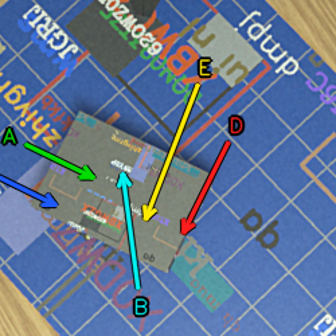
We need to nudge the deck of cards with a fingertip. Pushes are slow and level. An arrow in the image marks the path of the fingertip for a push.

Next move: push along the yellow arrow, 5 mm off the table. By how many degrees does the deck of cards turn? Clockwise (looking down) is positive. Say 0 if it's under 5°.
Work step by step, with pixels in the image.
The push goes from [197, 85] to [145, 218].
In the image, it goes mostly down.
The center of mass is at [124, 192].
The push's line passes right of the center of mass.
Pushing down, right of the center of mass, turns it clockwise.
Answer: 31
